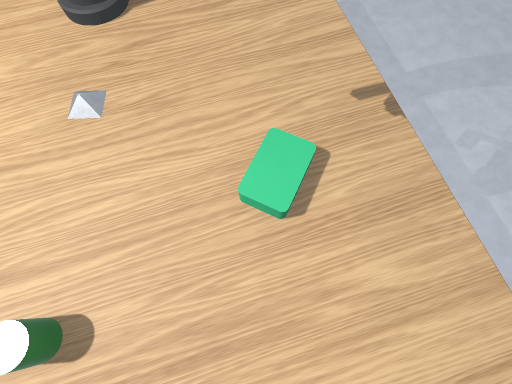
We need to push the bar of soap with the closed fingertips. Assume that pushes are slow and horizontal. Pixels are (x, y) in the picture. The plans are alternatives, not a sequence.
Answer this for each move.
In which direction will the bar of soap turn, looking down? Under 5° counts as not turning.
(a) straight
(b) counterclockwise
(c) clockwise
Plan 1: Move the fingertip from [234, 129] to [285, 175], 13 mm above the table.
c
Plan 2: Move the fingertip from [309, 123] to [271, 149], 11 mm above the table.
b
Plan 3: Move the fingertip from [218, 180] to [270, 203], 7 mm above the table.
b
